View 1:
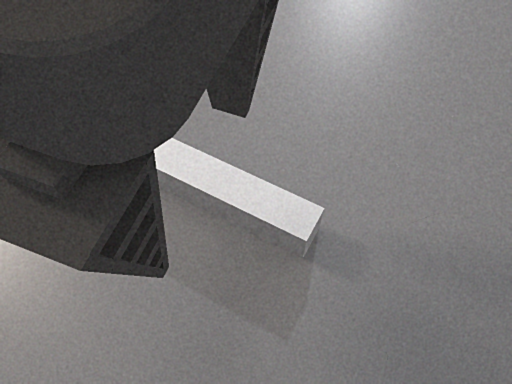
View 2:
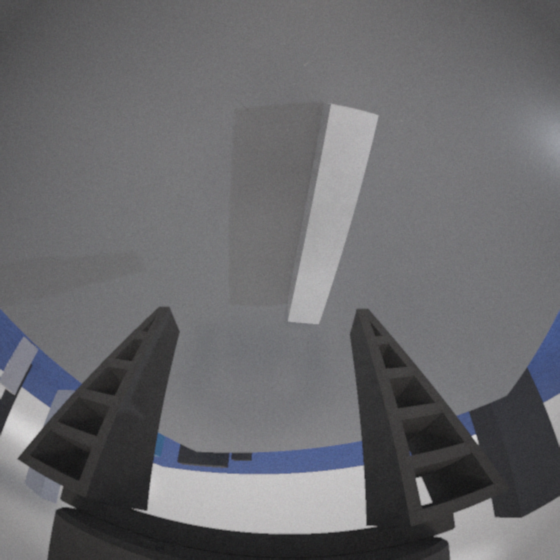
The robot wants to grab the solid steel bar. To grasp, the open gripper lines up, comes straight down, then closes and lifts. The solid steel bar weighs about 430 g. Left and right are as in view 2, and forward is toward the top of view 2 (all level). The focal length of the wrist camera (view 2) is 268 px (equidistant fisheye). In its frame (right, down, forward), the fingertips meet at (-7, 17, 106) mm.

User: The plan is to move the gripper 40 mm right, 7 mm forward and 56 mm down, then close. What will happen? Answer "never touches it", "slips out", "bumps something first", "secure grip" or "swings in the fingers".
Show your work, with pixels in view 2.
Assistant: Open fingertips: (273, 236) and (402, 239)
Their height above the table: 9 mm
Way in: clear.
The fingers overlap it by 13 mm from their tips.
Width at the pads: 20 mm
Once gripped, the pads press on it head-on.
Weight: about 430 g
Center of mass: (323, 228), 7 mm horizontally from the middle of where it's gripped
The pads can hold that.
Answer: secure grip

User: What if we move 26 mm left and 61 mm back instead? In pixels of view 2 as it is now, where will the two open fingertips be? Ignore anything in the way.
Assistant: (165, 382) and (285, 391)

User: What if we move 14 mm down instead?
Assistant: (184, 296) and (347, 297)
